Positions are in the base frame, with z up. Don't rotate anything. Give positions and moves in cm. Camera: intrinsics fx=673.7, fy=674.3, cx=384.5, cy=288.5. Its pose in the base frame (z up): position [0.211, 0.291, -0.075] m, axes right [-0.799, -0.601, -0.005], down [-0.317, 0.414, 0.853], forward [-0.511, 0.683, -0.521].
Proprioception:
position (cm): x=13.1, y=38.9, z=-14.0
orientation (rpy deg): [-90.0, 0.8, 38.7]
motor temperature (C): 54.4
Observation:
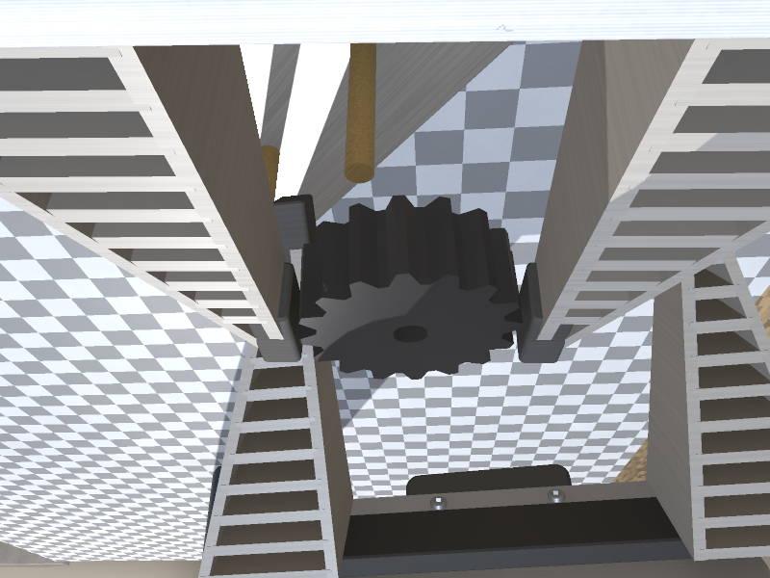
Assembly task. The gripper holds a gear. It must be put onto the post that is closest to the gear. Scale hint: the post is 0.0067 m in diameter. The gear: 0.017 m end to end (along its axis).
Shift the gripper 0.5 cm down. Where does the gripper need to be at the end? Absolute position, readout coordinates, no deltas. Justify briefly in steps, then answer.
Now at x=13.1, y=38.9, z=-14.0
Move by x=0.0, y=0.0, z=-0.5
x: 13.1 + 0.0 = 13.1
y: 38.9 + 0.0 = 38.9
z: -14.0 - 0.5 = -14.5
=> x=13.1, y=38.9, z=-14.5

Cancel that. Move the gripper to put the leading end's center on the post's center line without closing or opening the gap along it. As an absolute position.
x=14.2, y=39.1, z=-14.0
